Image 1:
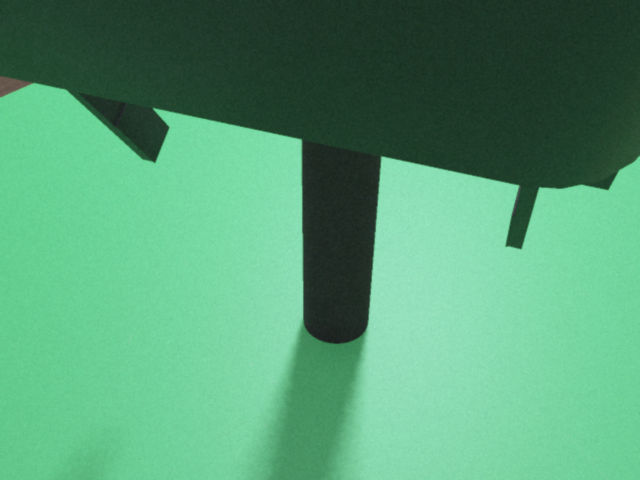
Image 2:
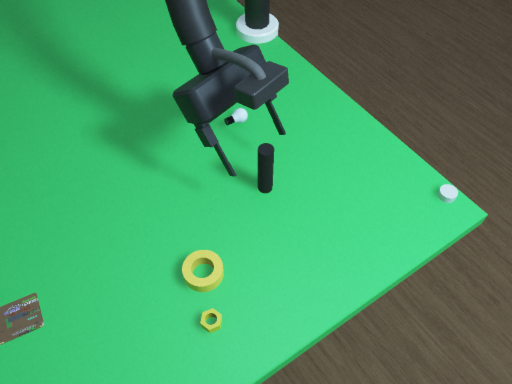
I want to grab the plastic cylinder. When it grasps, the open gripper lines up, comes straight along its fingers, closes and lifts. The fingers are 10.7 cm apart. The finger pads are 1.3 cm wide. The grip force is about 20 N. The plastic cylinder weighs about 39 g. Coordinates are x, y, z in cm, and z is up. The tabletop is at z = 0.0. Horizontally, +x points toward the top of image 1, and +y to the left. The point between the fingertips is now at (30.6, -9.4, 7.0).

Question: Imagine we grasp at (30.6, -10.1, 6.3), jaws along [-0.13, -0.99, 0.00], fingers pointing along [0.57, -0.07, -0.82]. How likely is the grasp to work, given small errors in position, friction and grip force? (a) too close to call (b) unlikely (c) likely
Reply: b
